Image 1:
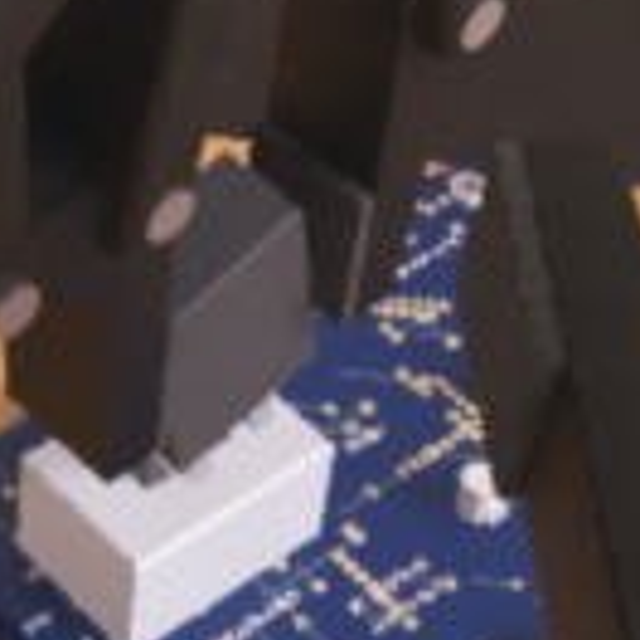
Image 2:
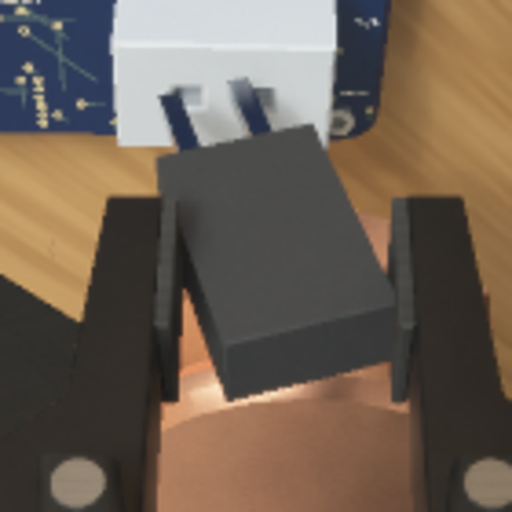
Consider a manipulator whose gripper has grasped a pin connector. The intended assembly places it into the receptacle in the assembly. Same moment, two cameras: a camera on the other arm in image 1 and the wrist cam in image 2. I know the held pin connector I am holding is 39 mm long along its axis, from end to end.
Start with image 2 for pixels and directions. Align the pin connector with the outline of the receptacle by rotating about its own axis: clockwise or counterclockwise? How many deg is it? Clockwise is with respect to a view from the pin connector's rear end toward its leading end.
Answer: 2° clockwise
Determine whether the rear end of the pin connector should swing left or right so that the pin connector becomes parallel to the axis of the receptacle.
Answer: Left
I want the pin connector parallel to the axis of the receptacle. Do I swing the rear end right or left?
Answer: Left
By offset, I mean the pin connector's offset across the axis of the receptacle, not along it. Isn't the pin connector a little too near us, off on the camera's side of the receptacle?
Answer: Yes
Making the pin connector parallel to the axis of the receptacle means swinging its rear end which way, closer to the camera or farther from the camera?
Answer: Farther
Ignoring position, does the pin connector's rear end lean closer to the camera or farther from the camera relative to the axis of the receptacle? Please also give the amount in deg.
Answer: 6° closer
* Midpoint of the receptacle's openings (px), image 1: (177, 449)
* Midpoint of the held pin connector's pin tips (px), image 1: (225, 444)
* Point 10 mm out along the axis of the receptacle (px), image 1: (185, 381)
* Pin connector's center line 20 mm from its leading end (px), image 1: (208, 348)
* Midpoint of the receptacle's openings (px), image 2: (223, 100)
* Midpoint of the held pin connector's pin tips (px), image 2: (203, 94)
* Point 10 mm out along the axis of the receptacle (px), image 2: (220, 164)
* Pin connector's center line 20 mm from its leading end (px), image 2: (254, 215)
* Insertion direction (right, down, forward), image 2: [0.01, -0.77, 0.64]
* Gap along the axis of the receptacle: 3 mm
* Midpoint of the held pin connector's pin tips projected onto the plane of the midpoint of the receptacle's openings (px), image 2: (204, 74)
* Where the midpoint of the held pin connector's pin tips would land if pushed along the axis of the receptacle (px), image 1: (222, 466)
